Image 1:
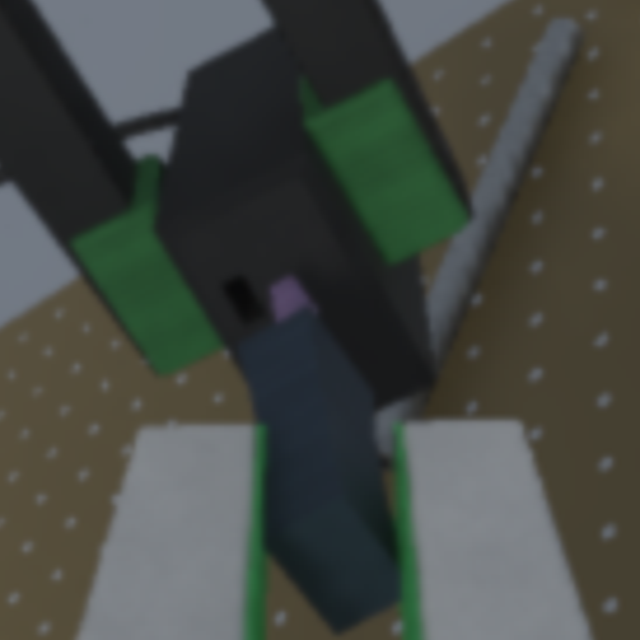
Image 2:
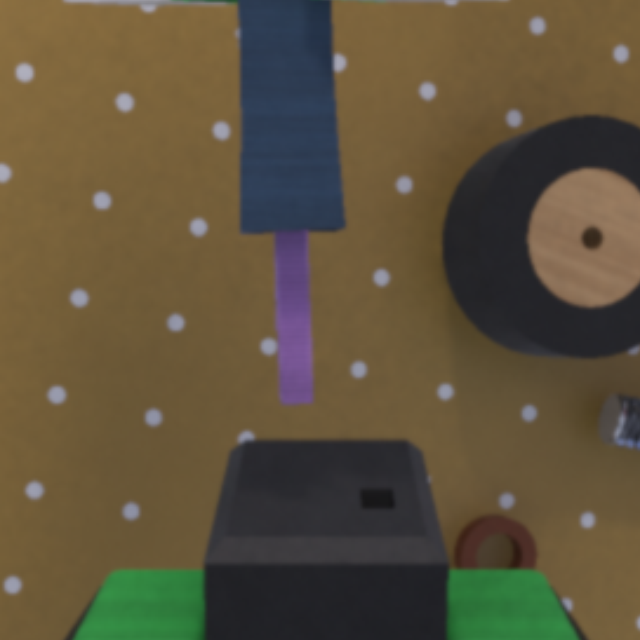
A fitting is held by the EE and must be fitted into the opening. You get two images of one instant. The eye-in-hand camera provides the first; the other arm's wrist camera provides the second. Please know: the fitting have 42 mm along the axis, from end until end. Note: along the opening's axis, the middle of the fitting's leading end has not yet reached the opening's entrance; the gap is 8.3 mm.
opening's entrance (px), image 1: (243, 300)
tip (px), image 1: (293, 298)
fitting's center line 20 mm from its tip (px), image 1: (313, 412)
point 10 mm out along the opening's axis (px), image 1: (240, 341)
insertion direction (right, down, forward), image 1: [-0.03, -0.39, 0.92]
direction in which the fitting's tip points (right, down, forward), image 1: [-0.12, -0.49, 0.86]
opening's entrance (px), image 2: (377, 498)
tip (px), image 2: (296, 400)
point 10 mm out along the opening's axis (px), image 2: (379, 376)
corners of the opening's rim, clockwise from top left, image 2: (359, 488), (392, 488), (396, 508), (361, 508)
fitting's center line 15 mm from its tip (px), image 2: (289, 203)
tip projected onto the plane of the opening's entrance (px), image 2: (296, 501)
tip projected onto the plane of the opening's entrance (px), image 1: (294, 266)
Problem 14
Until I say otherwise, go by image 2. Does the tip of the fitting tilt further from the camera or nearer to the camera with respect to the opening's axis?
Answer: nearer
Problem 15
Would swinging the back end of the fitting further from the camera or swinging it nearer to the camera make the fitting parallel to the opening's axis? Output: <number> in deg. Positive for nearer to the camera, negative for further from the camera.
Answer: 8
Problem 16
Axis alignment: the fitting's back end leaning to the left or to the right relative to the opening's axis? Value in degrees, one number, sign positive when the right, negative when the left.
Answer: -2
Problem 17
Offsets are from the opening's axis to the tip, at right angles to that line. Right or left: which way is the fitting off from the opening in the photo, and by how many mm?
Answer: Left, 6.4 mm
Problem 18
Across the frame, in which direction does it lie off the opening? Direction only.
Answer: left
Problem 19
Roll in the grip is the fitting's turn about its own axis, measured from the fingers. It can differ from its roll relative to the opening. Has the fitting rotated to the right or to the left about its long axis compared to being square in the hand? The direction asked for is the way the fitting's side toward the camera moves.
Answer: right
